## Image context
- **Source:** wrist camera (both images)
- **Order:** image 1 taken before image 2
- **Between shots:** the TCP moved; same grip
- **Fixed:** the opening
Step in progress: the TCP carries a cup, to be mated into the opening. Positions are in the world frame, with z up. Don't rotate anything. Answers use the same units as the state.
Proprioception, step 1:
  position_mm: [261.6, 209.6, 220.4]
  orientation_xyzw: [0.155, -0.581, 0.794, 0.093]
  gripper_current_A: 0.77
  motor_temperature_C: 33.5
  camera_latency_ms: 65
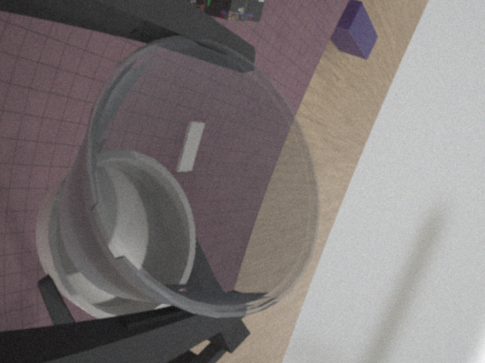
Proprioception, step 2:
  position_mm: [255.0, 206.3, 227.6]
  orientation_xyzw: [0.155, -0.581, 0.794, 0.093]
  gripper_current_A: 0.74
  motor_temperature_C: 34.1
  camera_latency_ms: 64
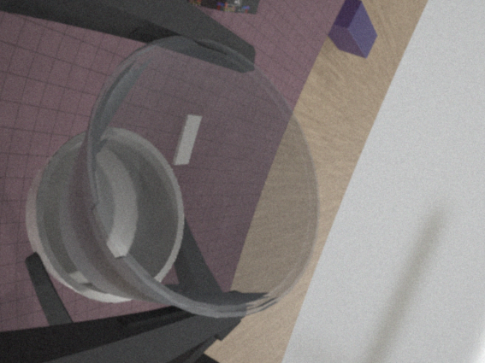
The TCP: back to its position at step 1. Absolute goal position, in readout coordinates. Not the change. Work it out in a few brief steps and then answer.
Now at [255.0, 206.3, 227.6]
Move by [6.6, 3.3, -7.2]
x: 255.0 + 6.6 = 261.6
y: 206.3 + 3.3 = 209.6
z: 227.6 - 7.2 = 220.4
Answer: [261.6, 209.6, 220.4]
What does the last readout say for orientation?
[0.155, -0.581, 0.794, 0.093]
